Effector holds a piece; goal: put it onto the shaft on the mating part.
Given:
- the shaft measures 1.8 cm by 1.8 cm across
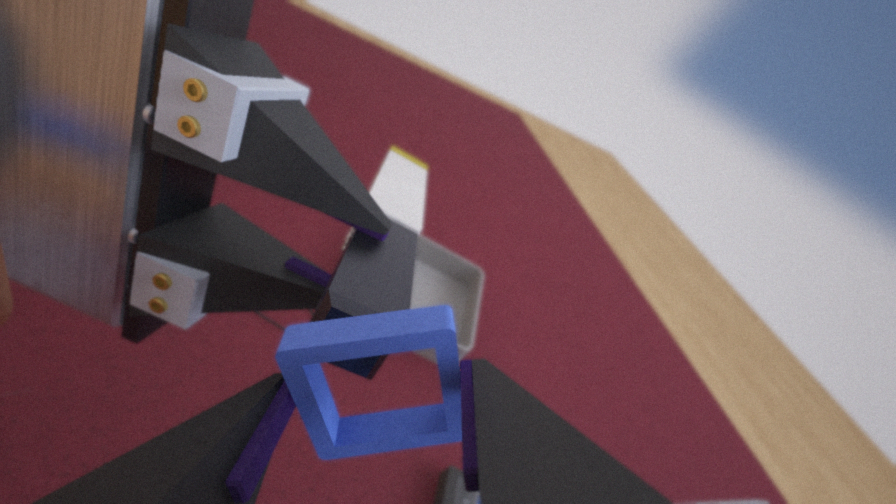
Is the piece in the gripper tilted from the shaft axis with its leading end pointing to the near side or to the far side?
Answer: near side

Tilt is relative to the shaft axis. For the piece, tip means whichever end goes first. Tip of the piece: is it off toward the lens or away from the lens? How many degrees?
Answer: Toward the lens, 2°

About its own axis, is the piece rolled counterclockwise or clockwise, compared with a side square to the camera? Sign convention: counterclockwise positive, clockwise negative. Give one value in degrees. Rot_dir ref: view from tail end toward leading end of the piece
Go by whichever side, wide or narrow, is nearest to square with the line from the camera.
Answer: 13

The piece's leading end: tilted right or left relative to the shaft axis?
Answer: left

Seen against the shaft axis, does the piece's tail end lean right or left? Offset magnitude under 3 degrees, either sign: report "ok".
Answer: right

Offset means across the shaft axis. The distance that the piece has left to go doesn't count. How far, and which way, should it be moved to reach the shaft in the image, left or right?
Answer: 7.8 mm left

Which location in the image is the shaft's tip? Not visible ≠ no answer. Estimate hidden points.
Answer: x=349, y=344

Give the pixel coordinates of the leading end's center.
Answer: x=382, y=372

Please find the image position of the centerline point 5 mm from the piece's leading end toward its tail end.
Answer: x=381, y=393

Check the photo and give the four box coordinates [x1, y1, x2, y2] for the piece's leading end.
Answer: [283, 302, 463, 431]

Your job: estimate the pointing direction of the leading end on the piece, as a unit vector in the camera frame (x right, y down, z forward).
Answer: [-0.08, -0.50, 0.86]

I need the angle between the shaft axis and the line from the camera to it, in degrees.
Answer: 42

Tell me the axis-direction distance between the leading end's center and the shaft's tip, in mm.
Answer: 6.3

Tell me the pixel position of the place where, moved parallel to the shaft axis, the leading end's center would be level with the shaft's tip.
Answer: x=386, y=351
